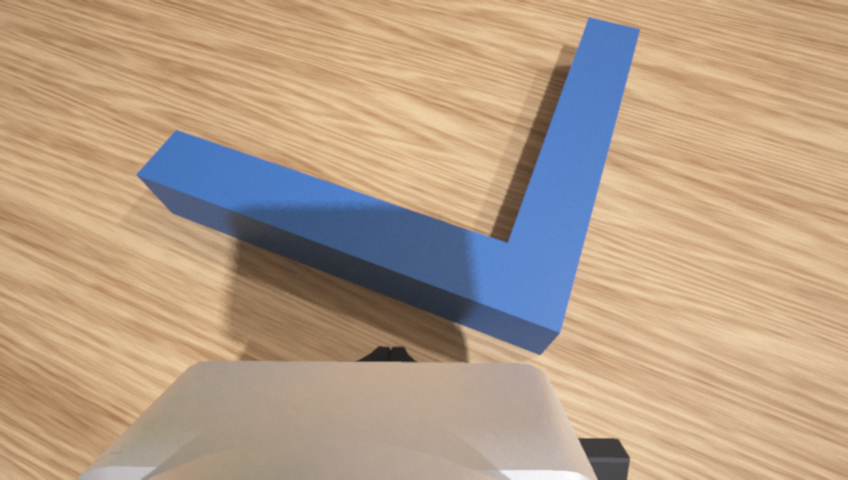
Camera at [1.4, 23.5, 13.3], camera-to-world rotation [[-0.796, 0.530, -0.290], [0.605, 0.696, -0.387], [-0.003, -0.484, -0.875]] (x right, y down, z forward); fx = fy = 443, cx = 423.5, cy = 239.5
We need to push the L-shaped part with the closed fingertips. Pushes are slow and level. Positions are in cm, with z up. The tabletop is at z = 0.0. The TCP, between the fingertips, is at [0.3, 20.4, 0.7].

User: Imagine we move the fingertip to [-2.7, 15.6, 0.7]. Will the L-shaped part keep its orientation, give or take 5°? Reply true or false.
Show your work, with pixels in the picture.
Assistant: The push goes from [391, 357] to [382, 193].
In the picture, it goes mostly up.
The center of mass is at [457, 191]. Projected to the push's height, it's at [456, 199].
The push's line passes left of the center of mass.
Pushing up, left of the center of mass, turns it clockwise.
Answer: false

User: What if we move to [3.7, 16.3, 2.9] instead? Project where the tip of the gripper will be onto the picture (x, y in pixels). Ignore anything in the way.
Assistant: [180, 285]
